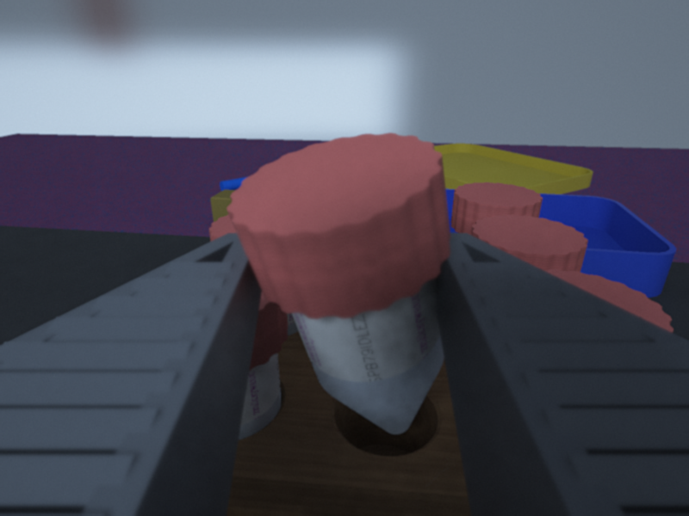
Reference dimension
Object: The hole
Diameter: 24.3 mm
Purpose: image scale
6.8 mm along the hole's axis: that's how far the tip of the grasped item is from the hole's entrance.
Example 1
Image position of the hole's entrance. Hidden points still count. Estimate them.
(385, 410)
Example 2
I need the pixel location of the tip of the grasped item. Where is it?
(396, 421)
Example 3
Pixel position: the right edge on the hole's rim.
(438, 415)
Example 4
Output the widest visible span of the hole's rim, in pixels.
104 px
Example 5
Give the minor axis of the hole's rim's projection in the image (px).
77 px
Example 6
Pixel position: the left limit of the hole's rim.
(334, 405)
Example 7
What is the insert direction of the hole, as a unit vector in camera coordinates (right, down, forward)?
[0.00, 0.91, 0.42]
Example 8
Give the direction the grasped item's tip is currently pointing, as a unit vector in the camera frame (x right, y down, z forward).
[0.22, 0.81, 0.55]
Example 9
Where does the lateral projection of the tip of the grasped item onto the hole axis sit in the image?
(386, 387)
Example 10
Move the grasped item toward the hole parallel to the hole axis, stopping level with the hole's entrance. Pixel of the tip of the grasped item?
(394, 444)
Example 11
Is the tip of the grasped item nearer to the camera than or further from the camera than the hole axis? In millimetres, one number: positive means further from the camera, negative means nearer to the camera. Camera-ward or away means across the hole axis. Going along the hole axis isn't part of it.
-10
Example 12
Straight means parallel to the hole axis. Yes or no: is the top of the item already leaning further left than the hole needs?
yes
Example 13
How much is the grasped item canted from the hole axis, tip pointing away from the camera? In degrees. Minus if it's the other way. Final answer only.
+10.9
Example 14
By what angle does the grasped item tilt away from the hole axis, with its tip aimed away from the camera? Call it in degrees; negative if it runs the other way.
+10.9
